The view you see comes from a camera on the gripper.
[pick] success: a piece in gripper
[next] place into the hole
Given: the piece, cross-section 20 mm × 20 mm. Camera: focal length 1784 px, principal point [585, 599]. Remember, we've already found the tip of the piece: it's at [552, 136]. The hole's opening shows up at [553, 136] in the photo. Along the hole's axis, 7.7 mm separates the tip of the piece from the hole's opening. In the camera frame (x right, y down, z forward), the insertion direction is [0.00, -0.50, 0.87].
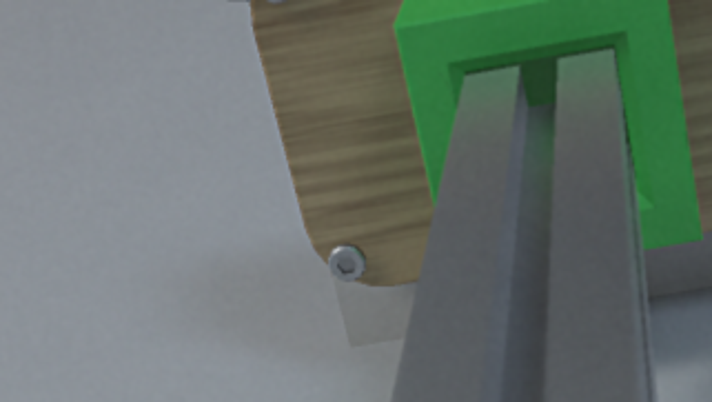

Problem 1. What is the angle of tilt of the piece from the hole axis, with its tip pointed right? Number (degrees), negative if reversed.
0

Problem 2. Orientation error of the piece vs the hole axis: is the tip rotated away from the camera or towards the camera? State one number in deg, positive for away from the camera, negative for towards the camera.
0

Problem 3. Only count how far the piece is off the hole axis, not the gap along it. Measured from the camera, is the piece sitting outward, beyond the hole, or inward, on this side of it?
Inward

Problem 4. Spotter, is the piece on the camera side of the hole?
Yes

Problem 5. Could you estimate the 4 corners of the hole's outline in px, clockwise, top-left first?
[463, 75], [614, 47], [639, 196], [494, 221]

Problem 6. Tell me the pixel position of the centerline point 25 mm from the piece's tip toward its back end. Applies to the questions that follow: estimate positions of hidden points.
[550, 191]

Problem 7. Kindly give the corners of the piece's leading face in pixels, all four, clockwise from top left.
[464, 75], [613, 48], [637, 195], [494, 220]

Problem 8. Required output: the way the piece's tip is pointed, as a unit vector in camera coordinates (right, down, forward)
[0.00, -0.50, 0.87]

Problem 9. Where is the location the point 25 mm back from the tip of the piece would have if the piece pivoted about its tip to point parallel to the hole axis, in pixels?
[550, 191]

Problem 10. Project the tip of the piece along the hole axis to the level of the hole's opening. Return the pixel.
[553, 121]
